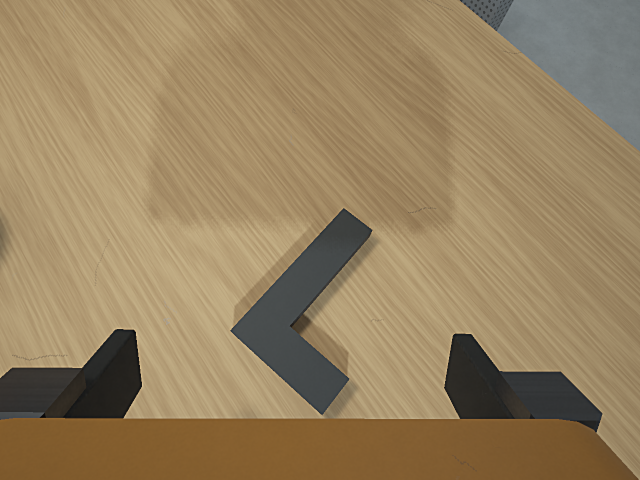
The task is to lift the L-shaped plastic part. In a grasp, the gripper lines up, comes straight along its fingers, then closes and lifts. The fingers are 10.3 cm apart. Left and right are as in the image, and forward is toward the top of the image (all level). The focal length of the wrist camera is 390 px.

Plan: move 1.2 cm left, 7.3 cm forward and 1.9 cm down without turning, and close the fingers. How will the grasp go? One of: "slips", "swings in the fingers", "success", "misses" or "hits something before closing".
misses

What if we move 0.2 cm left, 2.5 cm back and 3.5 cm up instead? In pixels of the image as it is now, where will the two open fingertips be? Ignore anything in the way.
(54, 455) and (501, 453)

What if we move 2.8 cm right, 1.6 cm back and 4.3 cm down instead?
(239, 406) and (479, 407)

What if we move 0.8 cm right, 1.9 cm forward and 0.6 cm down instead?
(177, 305) and (454, 309)

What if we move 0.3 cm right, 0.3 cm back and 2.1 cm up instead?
(123, 361) and (483, 364)

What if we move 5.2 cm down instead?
(183, 367) and (406, 369)

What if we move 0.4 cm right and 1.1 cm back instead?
(147, 390) and (461, 392)

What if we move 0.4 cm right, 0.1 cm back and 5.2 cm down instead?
(192, 370) and (415, 371)

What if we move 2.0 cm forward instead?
(150, 297) and (439, 302)
